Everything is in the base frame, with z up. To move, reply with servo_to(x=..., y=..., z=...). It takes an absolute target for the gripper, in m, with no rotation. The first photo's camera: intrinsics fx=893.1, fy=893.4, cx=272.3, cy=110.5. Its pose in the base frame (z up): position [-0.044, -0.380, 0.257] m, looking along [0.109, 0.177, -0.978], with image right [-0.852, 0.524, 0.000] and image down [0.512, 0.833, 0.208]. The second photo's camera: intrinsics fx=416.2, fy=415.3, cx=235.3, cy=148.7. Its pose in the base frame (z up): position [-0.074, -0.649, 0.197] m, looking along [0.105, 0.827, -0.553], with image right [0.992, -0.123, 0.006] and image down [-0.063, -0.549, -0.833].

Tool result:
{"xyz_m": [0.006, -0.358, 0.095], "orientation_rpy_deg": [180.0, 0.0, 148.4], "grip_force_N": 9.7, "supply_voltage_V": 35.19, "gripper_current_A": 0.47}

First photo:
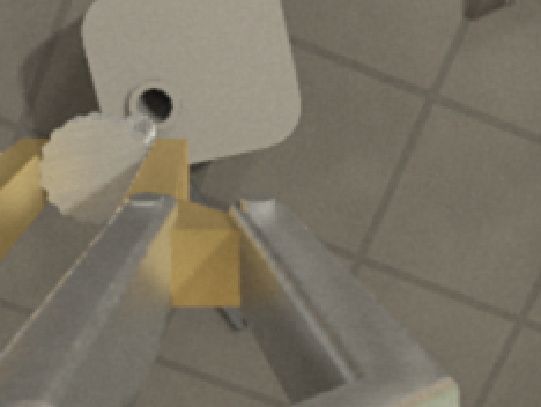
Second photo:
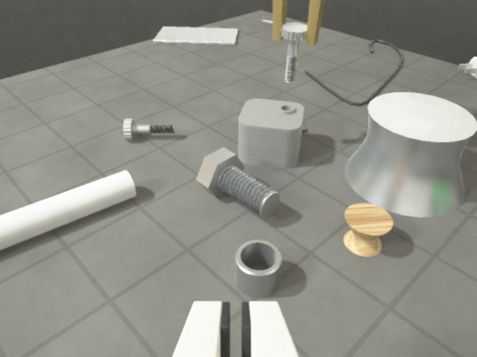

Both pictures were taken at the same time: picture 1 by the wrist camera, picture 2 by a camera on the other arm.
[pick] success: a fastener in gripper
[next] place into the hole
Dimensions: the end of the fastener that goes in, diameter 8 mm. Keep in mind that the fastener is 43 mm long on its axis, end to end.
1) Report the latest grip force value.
9.7 N
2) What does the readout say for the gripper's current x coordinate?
0.006 m
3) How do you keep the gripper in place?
servo_to(x=0.006, y=-0.358, z=0.095)
